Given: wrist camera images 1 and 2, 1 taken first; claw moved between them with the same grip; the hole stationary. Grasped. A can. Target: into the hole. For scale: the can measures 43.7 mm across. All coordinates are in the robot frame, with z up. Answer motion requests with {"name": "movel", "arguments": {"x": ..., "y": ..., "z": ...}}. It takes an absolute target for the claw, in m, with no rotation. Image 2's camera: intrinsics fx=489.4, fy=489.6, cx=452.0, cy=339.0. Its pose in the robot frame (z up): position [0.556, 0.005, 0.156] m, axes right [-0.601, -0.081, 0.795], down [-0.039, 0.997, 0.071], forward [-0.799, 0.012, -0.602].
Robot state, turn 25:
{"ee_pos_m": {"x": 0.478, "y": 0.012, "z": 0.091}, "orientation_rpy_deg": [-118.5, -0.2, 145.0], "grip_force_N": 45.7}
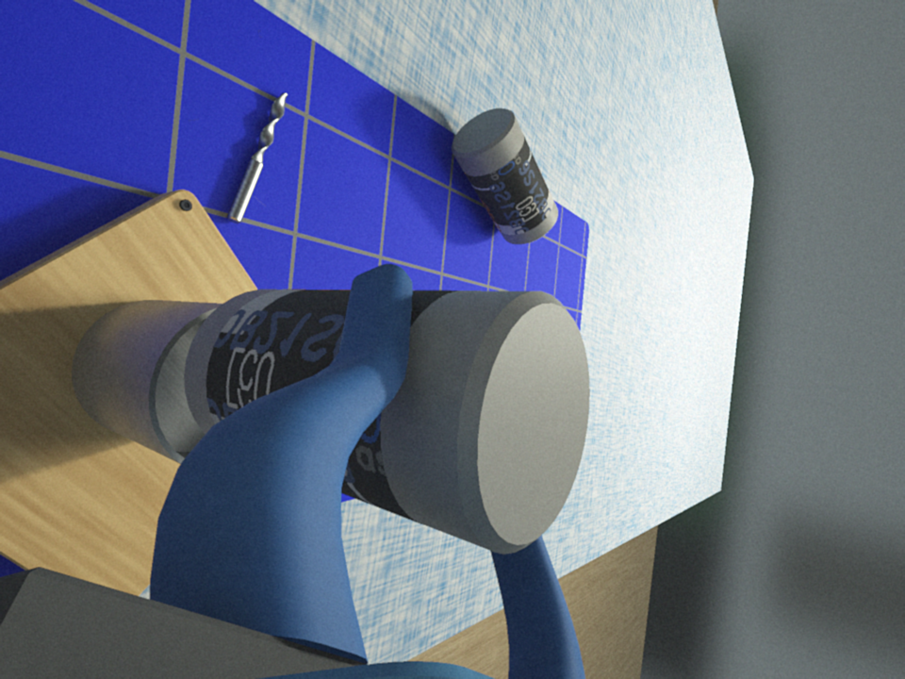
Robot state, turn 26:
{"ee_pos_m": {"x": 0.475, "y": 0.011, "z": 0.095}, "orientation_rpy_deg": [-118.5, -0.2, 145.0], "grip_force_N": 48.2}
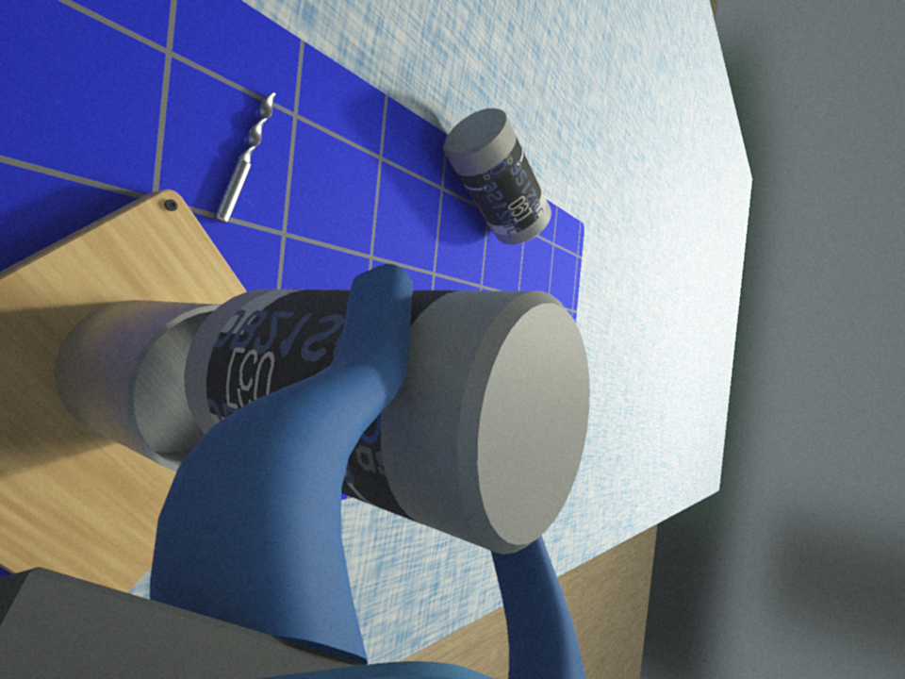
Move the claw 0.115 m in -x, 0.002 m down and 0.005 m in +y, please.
{"name": "movel", "arguments": {"x": 0.360, "y": 0.016, "z": 0.093}}
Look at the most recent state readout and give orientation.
[-118.5, -0.2, 145.0]
